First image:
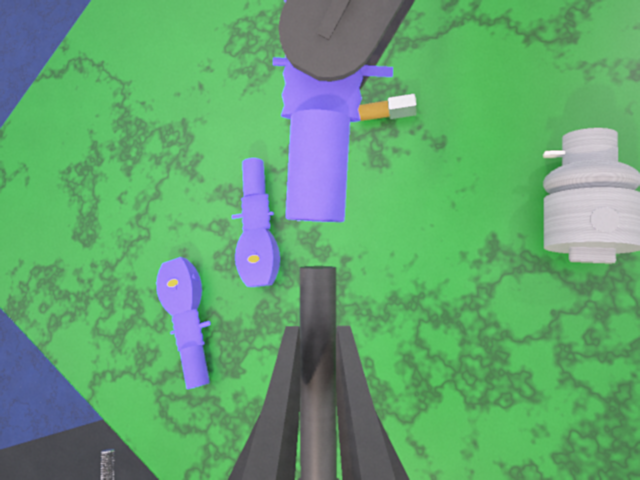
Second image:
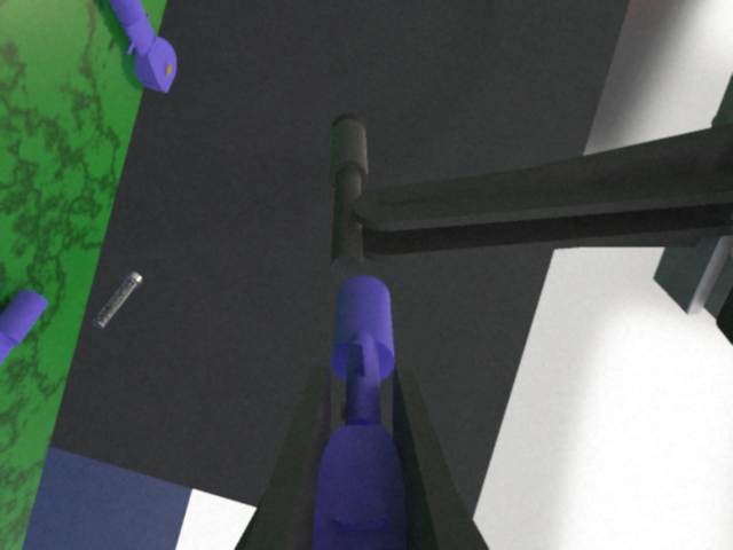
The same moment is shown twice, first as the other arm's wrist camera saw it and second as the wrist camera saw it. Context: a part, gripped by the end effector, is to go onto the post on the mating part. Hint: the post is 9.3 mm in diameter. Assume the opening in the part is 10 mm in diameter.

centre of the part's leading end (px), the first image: (315, 220)
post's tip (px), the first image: (317, 267)
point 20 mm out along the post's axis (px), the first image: (317, 187)
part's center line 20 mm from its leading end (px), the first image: (319, 137)
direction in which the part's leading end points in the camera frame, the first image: [-0.05, 1.00, 0.01]
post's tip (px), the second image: (346, 269)
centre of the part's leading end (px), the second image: (362, 296)
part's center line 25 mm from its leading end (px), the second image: (362, 363)
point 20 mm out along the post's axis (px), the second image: (346, 317)
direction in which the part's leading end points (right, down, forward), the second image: [0.00, -0.56, 0.83]
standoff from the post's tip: 0.0116 m
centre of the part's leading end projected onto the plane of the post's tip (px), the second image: (362, 270)
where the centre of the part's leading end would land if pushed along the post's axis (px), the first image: (315, 268)

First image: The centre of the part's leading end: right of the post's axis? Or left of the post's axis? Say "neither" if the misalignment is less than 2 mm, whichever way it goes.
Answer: neither

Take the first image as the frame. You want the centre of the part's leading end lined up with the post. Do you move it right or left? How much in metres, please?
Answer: 0.0007 m right

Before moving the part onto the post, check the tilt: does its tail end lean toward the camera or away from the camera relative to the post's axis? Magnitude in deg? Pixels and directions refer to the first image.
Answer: 0.7° away

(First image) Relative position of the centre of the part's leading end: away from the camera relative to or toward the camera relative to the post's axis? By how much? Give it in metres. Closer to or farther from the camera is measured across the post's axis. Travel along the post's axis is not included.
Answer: 0.0043 m toward

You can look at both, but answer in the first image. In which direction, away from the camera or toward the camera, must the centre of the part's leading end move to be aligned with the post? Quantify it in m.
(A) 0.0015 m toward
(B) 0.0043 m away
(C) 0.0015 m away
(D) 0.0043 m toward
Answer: B

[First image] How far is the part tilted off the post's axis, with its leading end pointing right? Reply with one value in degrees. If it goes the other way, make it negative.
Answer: -3.3

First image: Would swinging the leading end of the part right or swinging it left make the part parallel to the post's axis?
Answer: right
